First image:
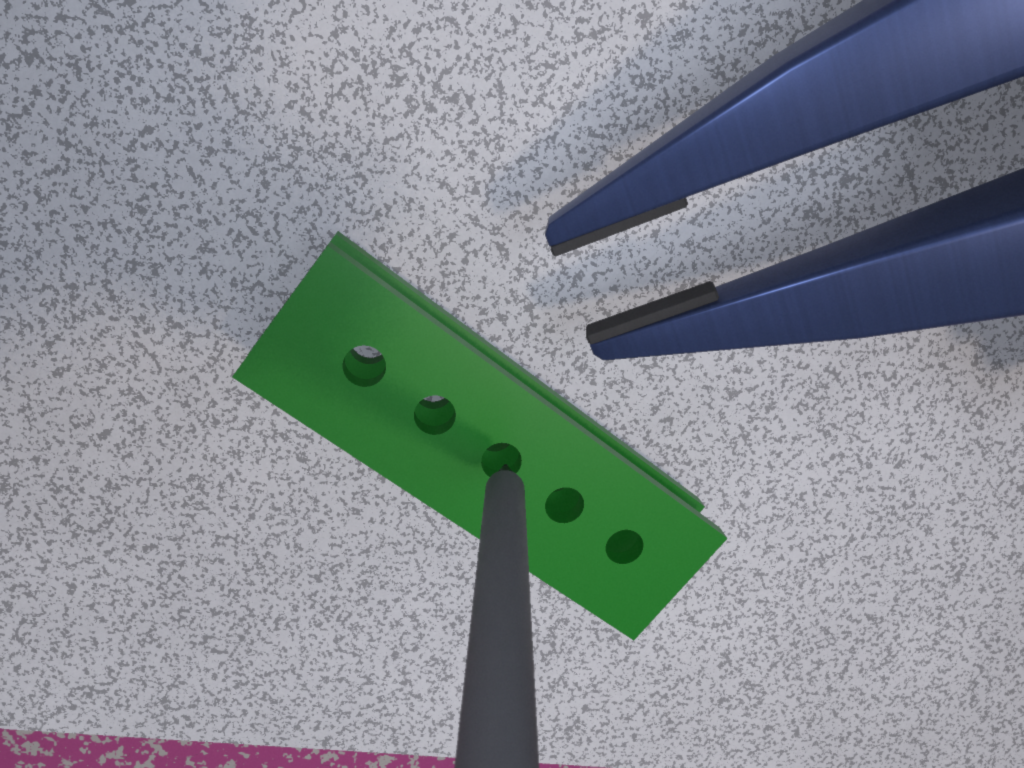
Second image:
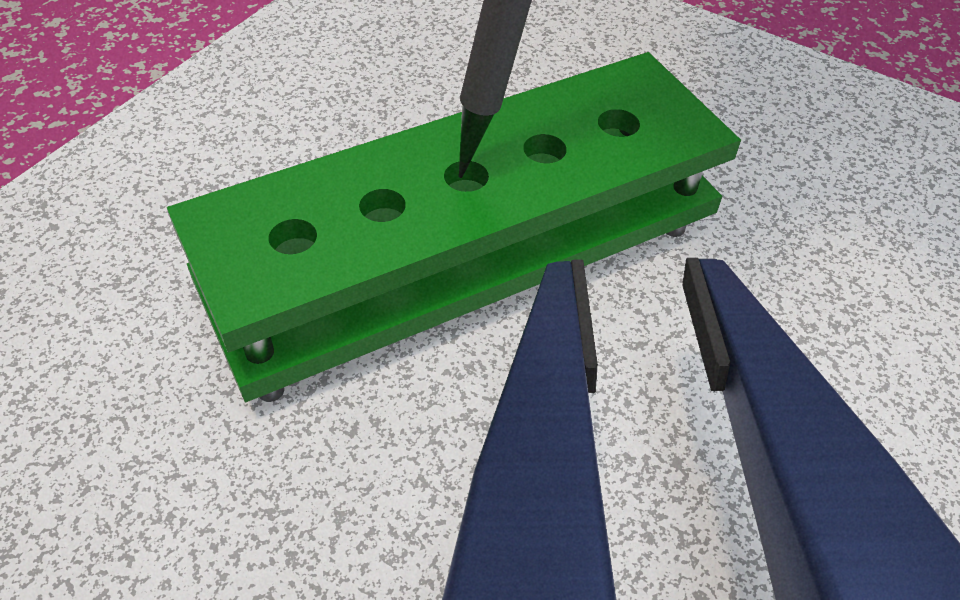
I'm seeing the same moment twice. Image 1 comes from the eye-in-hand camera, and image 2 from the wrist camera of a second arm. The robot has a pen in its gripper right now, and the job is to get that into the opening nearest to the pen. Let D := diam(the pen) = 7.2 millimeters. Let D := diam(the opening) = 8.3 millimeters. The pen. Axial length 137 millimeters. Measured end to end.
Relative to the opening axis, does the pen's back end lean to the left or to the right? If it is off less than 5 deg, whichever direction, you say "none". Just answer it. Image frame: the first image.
none

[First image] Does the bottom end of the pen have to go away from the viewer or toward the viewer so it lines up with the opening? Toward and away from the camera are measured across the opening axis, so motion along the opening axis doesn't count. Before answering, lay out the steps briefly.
The first image: leading end at (505, 465), opening at (501, 461)
The second image: leading end at (460, 176), opening at (466, 175)
Let g be the gap along the axis, d the offset away from the first image's camera, and s the offset to the right in the first image
s ≈ 0.6 mm
In the first image it looks 1.0 mm out along the axis: 0.41 g + 0.91 d = 1.0
In the second image it looks -0.1 mm out along the axis: 0.73 g + 0.13 d - 0.67 s = -0.1
Solving: g = 0.2 mm, d = 1.0 mm
Final answer: Toward

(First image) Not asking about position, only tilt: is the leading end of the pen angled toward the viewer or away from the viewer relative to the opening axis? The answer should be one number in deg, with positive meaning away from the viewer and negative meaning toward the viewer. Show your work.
Leading end at (505, 465)
50 mm back along its center line: (503, 553)
If it were straight, that would be at (538, 602)
The difference has a component of 53.0 px toward the viewer
At about 5.97 px/mm, that's 53.0 / 5.97 = 8.9 mm
Its back end leans asin(8.9 / 50) = 10° that way, so its leading end points away from the viewer
Final answer: +10
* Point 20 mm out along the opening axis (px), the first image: (511, 505)
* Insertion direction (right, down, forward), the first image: [-0.10, -0.31, 0.94]
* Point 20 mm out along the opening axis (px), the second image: (468, 87)
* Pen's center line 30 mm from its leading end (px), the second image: (497, 37)
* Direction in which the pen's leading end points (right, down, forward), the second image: [-0.21, 0.64, 0.74]
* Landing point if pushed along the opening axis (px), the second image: (460, 177)
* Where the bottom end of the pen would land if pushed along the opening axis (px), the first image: (505, 465)
